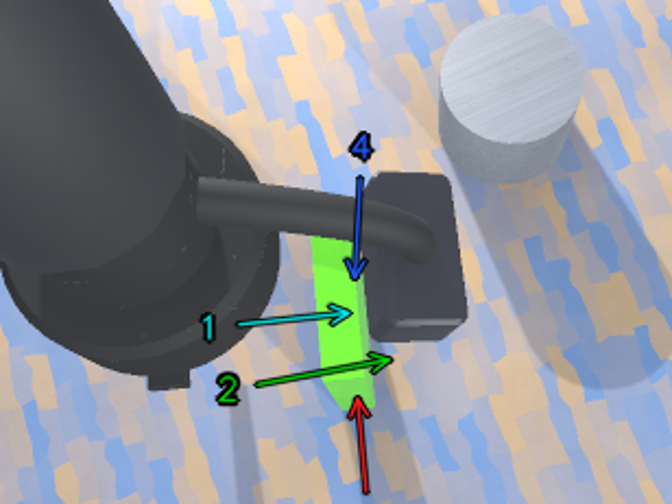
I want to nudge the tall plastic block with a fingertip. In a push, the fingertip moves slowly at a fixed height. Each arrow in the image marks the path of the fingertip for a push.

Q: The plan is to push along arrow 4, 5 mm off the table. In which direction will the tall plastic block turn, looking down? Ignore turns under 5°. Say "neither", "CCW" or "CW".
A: neither
